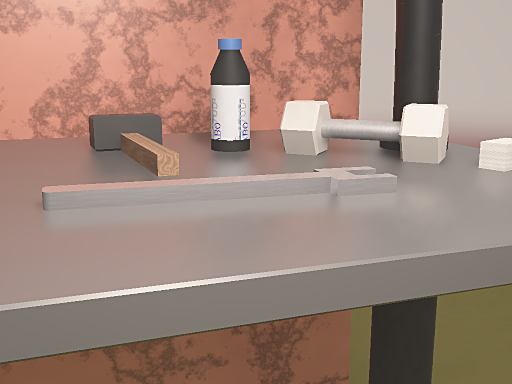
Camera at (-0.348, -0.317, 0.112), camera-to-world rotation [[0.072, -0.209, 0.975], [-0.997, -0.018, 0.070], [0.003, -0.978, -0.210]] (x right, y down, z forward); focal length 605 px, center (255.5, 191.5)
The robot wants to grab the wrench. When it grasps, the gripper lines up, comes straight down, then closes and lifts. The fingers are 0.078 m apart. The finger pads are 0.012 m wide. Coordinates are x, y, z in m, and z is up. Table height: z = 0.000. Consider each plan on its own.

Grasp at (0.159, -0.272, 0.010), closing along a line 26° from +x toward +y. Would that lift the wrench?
Yes.

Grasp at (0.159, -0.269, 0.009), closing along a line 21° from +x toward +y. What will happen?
It's held firmly, and lifts cleanly.

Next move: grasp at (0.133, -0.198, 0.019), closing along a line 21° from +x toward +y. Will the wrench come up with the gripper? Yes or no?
No

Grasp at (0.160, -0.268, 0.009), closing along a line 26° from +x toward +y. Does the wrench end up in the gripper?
Yes.

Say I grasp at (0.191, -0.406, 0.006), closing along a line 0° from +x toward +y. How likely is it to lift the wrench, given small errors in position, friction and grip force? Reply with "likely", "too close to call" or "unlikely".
unlikely

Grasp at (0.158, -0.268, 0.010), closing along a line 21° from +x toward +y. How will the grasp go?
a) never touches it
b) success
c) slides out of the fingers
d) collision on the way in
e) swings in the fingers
b

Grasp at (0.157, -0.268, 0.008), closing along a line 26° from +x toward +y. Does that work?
Yes

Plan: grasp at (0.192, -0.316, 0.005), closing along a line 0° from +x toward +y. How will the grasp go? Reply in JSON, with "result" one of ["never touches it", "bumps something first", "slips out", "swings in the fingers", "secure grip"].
{"result": "swings in the fingers"}

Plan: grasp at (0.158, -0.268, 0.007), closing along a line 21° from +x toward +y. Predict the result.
It's held firmly, and lifts cleanly.
